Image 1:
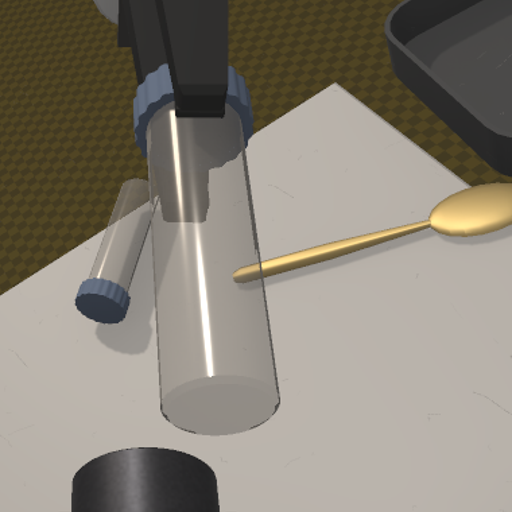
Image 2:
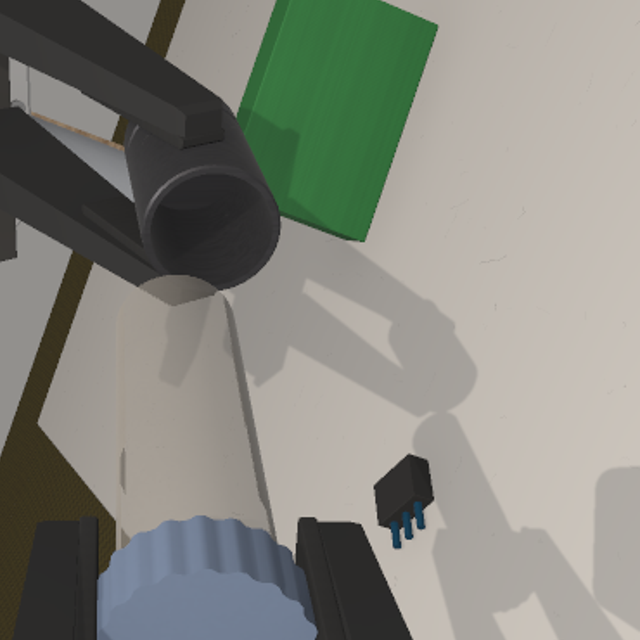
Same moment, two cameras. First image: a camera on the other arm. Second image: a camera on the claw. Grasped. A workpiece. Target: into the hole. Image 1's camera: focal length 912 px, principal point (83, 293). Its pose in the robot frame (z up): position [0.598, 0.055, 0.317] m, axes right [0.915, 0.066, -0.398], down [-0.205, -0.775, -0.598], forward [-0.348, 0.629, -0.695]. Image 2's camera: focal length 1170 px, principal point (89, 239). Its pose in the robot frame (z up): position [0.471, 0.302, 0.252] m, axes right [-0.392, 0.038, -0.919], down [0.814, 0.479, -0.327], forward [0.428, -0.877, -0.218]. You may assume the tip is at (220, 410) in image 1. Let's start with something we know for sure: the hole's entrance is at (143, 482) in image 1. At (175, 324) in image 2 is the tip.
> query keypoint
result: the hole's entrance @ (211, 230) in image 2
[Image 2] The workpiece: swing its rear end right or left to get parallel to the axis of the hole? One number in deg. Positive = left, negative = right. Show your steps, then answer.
Tip at (175, 324)
50 mm back along its center line: (193, 514)
If it were straight, that would be at (217, 513)
The difference has a component of 23.8 px left
At about 7.73 px/mm, that's 23.8 / 7.73 = 3.1 mm
Its rear end leans asin(3.1 / 50) = 4° that way, so its tip points right
=> -4
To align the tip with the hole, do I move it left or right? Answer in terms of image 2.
right
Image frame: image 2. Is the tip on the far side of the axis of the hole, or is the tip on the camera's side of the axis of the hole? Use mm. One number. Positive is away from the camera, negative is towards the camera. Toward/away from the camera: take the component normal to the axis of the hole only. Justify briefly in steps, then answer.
Image 2: tip at (175, 324), hole at (211, 230)
Image 1: tip at (220, 410), hole at (143, 482)
Let g be the gap along the axis, d the offset away from image 2's camera, and s the offset to the right in image 2
s ≈ -10.2 mm
In image 2 it looks 13.1 mm out along the axis: 0.44 g + 0.9 d + 0.05 s = 13.1
In image 1 it looks 11.3 mm out along the axis: 0.89 g - 0.15 d - 0.44 s = 11.3
Solving: g = 9.4 mm, d = 10.5 mm
=> 10.5
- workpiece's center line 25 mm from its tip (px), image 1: (208, 290)
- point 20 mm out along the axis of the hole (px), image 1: (139, 382)
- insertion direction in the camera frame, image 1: [0.00, 0.77, -0.64]
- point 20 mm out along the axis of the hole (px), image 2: (229, 284)
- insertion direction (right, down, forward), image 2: [-0.04, -0.42, 0.91]
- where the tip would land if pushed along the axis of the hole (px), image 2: (169, 298)
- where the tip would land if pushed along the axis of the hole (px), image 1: (226, 461)
